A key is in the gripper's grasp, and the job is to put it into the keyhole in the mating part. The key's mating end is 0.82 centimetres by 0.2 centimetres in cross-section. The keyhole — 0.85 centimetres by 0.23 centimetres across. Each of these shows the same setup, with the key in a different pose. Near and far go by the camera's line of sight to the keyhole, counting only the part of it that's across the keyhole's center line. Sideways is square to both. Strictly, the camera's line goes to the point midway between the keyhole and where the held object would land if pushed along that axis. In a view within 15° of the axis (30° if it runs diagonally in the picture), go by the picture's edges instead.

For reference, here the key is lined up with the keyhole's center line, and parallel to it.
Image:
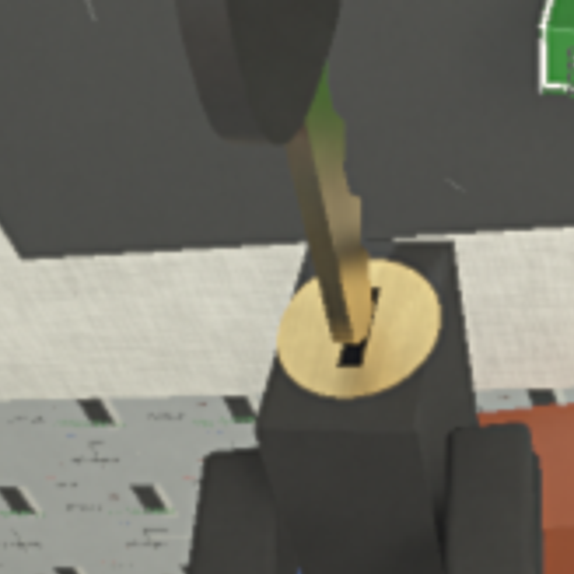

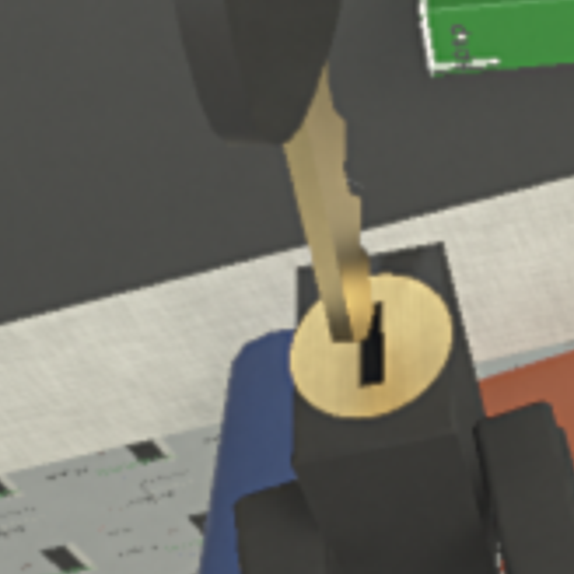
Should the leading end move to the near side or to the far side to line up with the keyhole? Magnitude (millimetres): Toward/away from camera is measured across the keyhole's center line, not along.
Near side, 1 mm

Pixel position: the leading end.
[358, 323]

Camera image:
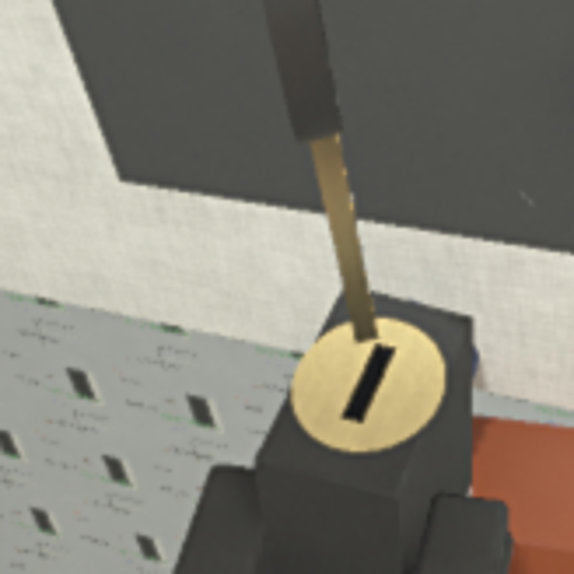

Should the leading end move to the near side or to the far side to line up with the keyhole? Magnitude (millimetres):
Far side, 2 mm

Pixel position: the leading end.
[365, 323]

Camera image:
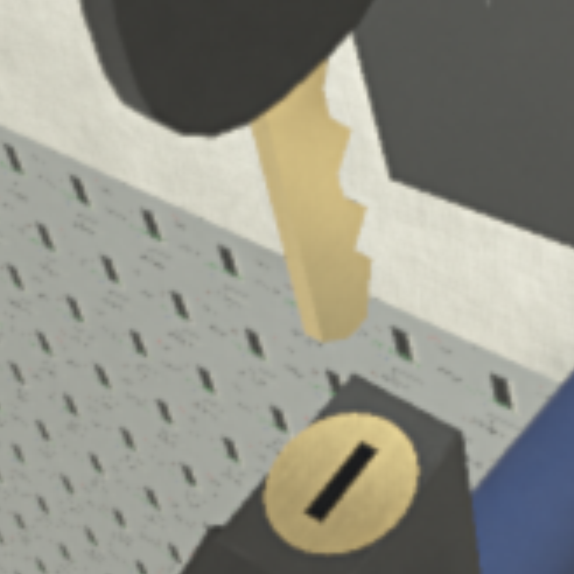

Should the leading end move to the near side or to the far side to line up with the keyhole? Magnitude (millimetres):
Near side, 3 mm

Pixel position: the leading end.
[349, 323]

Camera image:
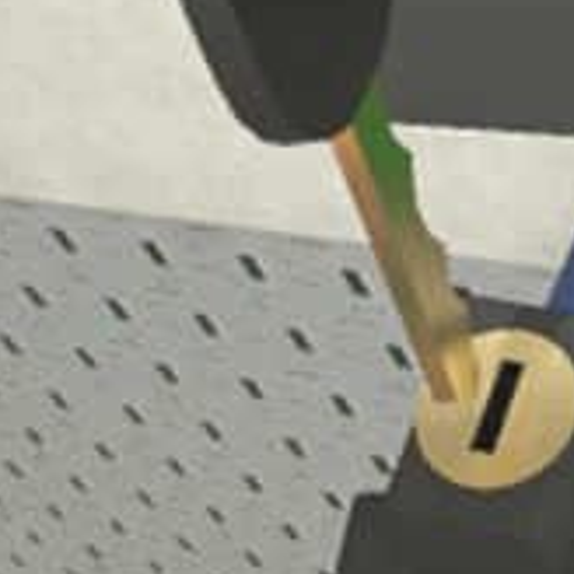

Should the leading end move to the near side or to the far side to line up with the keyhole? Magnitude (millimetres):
Near side, 1 mm

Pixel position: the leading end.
[466, 387]

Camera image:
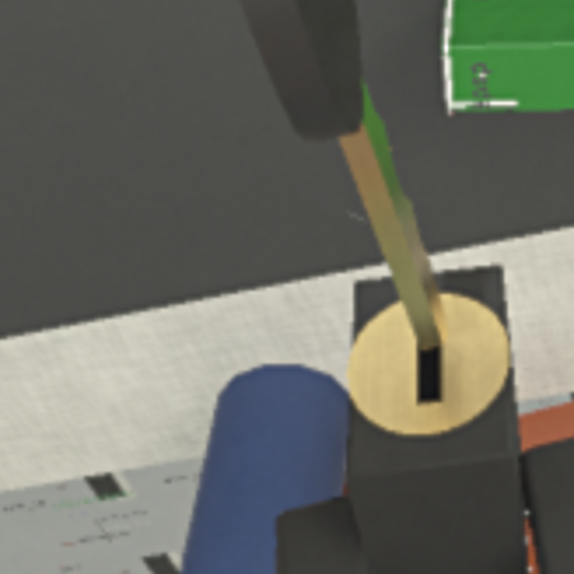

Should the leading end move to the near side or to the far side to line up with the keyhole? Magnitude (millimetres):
Near side, 1 mm

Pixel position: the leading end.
[436, 329]

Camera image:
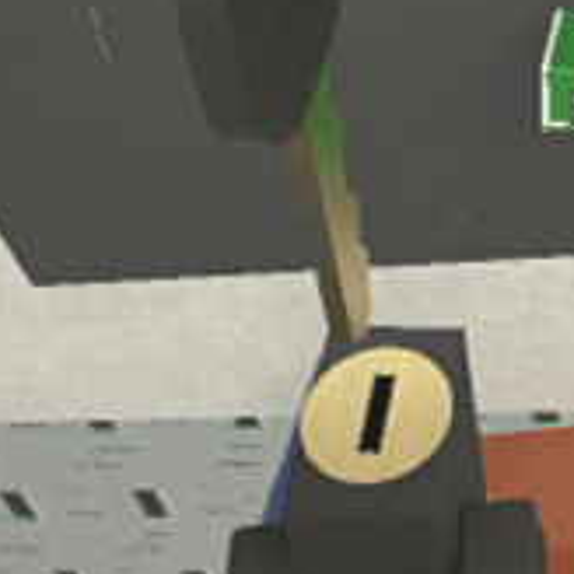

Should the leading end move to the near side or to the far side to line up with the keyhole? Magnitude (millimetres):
0 mm

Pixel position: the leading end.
[357, 322]
